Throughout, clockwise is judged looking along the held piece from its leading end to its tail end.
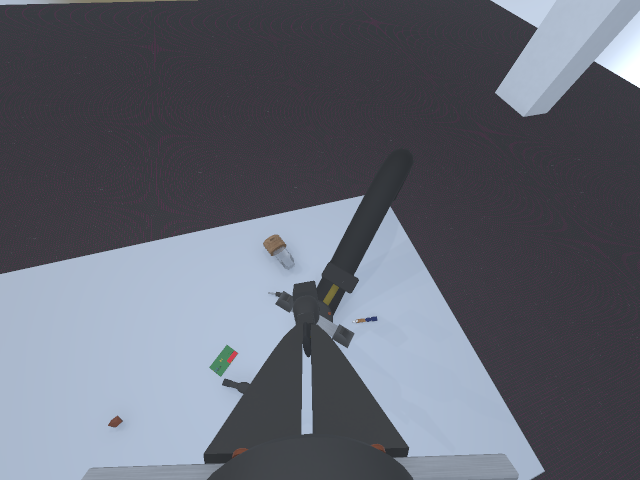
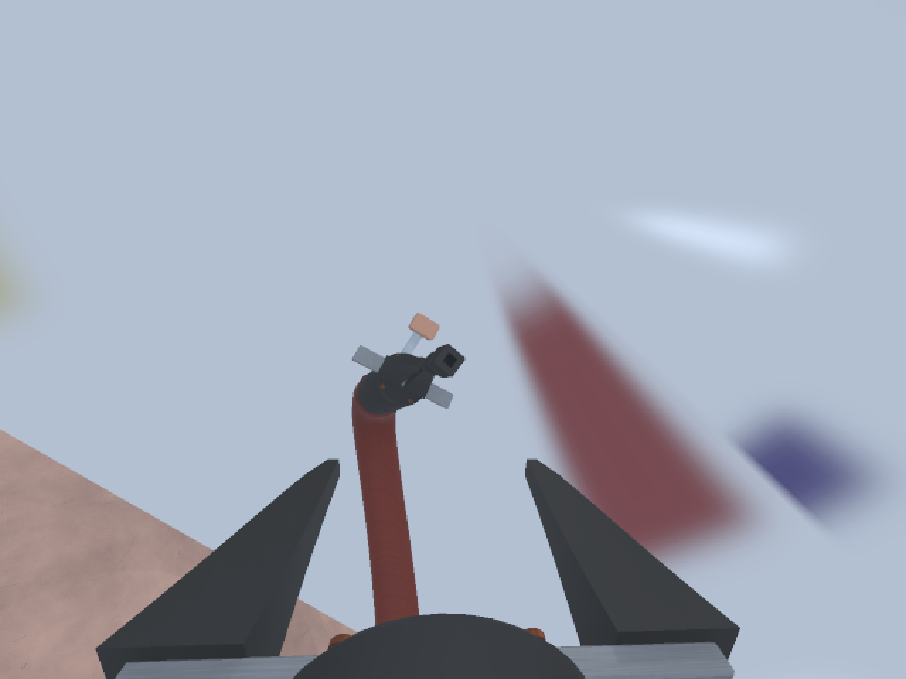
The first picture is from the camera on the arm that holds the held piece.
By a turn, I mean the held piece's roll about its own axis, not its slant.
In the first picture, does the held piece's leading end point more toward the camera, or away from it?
Away

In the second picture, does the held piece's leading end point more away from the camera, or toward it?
Toward

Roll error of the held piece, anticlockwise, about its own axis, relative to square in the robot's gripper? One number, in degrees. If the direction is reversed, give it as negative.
-10.7
